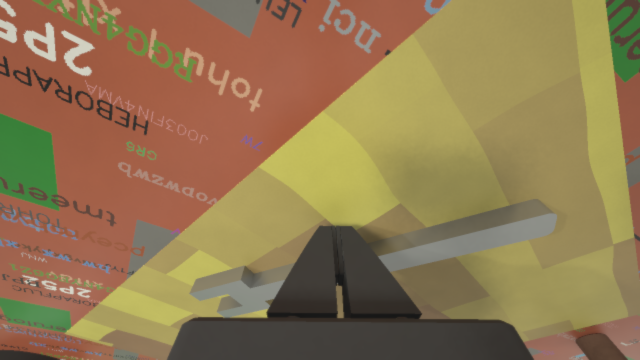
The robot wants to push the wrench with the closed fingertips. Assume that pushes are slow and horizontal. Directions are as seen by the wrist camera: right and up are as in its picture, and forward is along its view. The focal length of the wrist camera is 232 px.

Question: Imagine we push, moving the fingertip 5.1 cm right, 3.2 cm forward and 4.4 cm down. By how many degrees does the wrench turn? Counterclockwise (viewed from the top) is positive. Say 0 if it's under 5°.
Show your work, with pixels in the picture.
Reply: The push goes from (335, 231) to (405, 285).
In the picture, it goes mostly right.
The center of mass is at (335, 268).
The push's line passes above the center of mass.
Pushing right, above the center of mass, turns it clockwise.
Answer: -27
